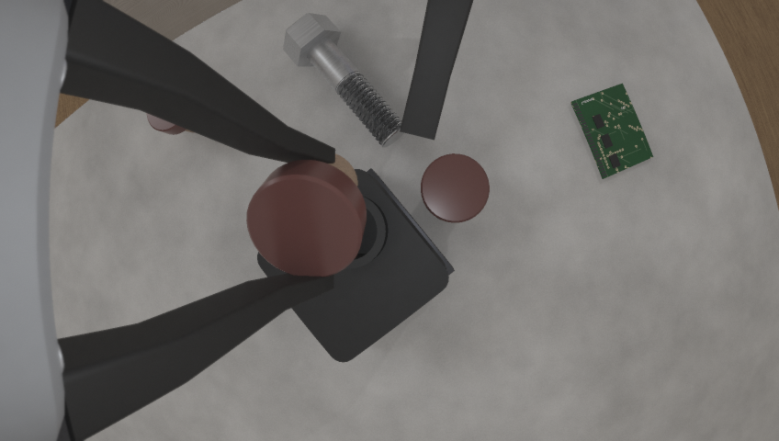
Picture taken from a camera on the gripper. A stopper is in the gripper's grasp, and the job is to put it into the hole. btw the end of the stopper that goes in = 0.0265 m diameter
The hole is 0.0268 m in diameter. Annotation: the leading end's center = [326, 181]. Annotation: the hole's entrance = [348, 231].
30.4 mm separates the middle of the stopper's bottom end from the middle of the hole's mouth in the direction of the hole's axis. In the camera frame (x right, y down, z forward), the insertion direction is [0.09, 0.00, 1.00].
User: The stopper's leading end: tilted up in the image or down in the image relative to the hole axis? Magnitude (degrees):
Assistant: Up, 29°
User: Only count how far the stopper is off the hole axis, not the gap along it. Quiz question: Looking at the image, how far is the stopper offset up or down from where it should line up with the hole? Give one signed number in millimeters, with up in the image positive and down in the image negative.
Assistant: +19.8 mm
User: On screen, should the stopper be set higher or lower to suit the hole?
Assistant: lower
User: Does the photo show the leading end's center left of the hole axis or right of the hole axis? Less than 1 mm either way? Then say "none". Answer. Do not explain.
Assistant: Left
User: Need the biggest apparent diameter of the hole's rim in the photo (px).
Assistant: 58 px
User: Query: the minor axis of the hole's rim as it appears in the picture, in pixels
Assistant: 57 px
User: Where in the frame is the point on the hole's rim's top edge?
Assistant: [348, 201]
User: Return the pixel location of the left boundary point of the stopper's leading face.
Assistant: [295, 182]
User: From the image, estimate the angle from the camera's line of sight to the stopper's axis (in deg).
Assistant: 27°
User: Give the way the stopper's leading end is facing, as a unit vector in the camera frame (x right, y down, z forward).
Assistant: [0.06, -0.49, 0.87]
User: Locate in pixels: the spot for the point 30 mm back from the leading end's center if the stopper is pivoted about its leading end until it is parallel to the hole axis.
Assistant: [302, 172]
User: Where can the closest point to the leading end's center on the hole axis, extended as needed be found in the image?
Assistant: [332, 233]
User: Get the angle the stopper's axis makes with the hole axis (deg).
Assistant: 29°
